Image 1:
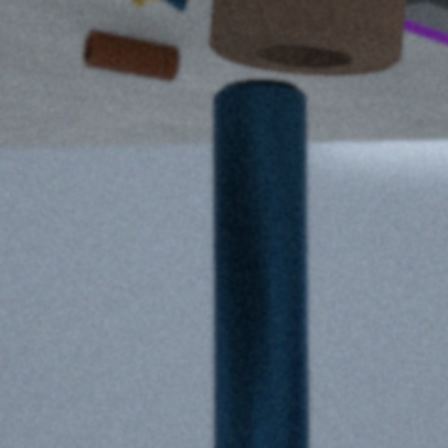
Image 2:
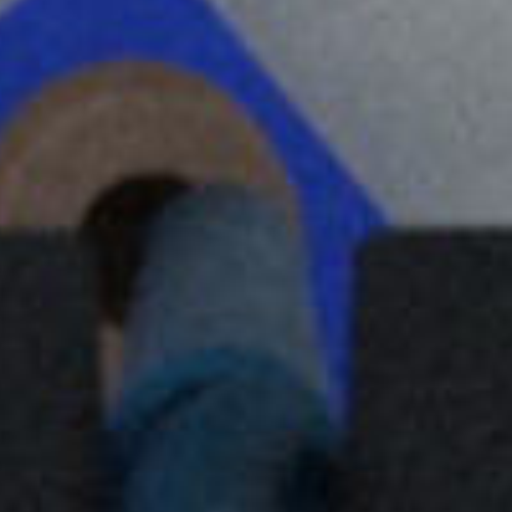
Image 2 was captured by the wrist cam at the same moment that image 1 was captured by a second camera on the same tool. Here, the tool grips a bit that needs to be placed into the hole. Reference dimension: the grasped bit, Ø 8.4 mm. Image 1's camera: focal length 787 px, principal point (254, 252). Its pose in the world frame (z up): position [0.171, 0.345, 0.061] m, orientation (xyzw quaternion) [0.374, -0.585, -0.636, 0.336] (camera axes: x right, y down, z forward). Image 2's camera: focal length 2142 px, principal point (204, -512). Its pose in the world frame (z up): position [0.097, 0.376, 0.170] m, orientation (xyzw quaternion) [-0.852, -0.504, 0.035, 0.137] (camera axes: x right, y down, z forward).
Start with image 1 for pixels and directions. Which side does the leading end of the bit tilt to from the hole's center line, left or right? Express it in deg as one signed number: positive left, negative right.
5

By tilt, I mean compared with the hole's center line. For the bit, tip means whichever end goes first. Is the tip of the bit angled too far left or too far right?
Too far left

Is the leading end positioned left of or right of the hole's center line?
left

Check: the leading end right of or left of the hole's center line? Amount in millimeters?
left, 3.7 mm

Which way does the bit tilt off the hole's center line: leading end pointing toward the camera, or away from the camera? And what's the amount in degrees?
away, 5 deg

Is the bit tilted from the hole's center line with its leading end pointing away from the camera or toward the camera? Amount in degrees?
away, 5 deg

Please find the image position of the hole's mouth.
(304, 57)

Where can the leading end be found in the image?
(260, 89)

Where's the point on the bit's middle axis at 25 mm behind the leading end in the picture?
(261, 370)

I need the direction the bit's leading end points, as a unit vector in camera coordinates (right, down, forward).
[0.00, -1.00, 0.05]

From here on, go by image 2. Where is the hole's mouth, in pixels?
(151, 253)

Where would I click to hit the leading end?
(223, 261)

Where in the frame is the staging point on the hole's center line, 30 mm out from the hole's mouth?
(191, 308)

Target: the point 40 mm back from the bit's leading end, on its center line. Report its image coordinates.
(224, 457)

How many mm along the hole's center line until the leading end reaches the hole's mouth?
3.2 mm

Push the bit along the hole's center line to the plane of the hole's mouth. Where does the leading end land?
(218, 256)

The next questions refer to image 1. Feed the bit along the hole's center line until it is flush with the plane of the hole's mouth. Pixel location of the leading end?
(262, 53)

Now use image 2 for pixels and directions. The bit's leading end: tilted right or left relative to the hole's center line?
right

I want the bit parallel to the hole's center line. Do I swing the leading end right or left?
left

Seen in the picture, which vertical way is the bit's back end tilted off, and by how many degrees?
Down, 5°
